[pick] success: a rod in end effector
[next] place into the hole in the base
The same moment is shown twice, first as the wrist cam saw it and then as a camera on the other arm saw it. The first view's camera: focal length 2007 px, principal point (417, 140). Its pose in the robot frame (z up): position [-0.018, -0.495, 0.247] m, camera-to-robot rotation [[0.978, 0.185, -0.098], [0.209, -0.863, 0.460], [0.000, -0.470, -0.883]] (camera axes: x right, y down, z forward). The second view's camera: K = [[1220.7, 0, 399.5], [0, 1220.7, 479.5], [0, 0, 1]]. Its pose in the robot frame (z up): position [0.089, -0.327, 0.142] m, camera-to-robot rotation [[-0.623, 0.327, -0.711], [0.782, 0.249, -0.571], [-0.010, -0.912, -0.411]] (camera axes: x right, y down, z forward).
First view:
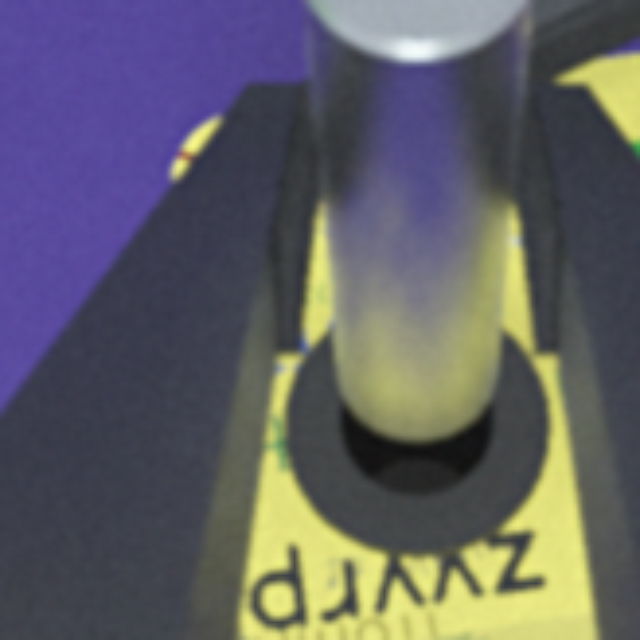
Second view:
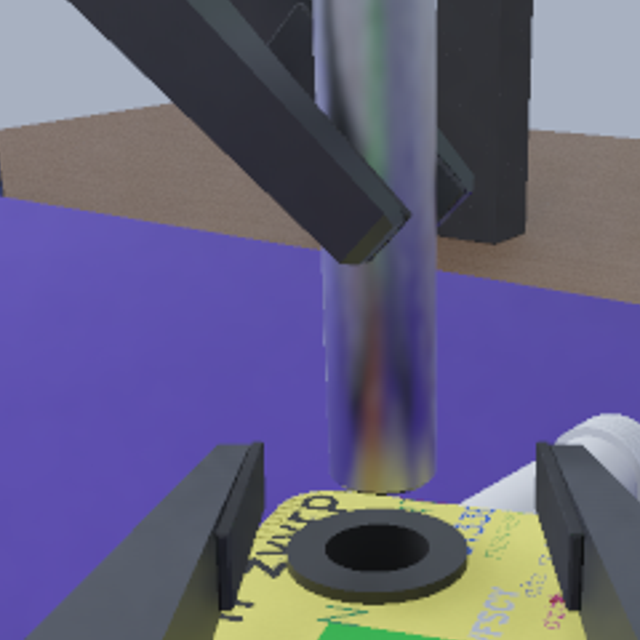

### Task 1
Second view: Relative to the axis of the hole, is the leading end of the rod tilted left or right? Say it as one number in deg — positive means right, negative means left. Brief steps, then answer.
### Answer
Leading end at (382, 475)
50 mm back along its center line: (376, 107)
If it were straight, that would be at (376, 107)
The difference has a component of 0.0 px left
At about 8.05 px/mm, that's 0.0 / 8.05 = 0.0 mm
Its top leans asin(0.0 / 50) = 0° that way
Final answer: 0
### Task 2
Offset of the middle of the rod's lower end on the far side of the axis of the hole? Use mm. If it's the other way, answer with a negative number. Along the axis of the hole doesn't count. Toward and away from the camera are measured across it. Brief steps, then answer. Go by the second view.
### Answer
The second view: leading end at (382, 475), hole at (377, 547)
The first view: leading end at (417, 366), hole at (417, 420)
Let g be the gap along the axis, d the offset away from the second view's camera, and s the offset to the right in the second view
s ≈ 1.0 mm
In the second view it looks 10.1 mm out along the axis: 0.89 g + 0.46 d = 10.1
In the first view it looks 0.0 mm across the axis (right is positive): -0.88 d - 0.47 s = 0.0
Solving: g = 11.6 mm, d = -0.5 mm
Final answer: -0.5
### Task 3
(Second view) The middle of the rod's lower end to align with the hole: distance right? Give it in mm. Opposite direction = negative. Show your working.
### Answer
Leading end at (382, 475), hole at (377, 547)
Gap along the axis ≈ 11.7 mm
Pushed straight in, it lands at (383, 548)
Its miss has a component of 6.6 px right
Scale that way ≈ 6.89 px/mm
Offset = 6.6 / 6.89 = 1.0 mm
Final answer: -1.0
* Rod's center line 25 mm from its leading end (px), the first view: (417, 253)
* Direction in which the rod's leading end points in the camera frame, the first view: [0.00, 0.47, 0.88]
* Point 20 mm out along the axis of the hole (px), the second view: (374, 419)
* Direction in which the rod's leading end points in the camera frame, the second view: [0.01, 0.91, 0.41]
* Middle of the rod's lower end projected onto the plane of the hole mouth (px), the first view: (417, 410)
